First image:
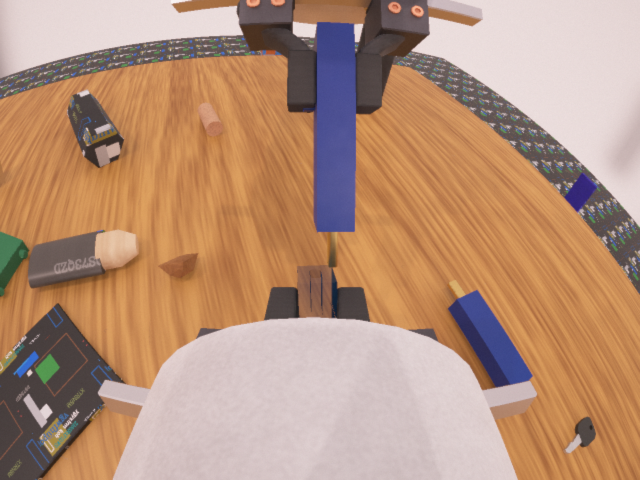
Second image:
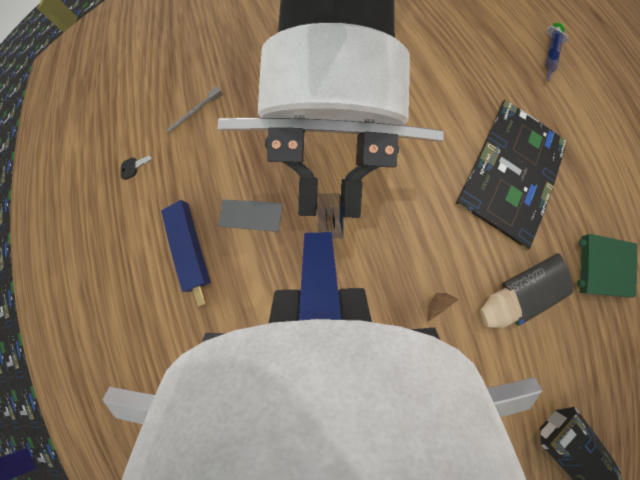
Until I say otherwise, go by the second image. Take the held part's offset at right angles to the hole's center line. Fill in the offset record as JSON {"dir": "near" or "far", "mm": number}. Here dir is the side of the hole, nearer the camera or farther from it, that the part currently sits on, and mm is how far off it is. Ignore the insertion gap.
{"dir": "far", "mm": 8}

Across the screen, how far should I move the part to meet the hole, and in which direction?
7 mm to the right

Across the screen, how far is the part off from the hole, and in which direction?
7 mm to the left
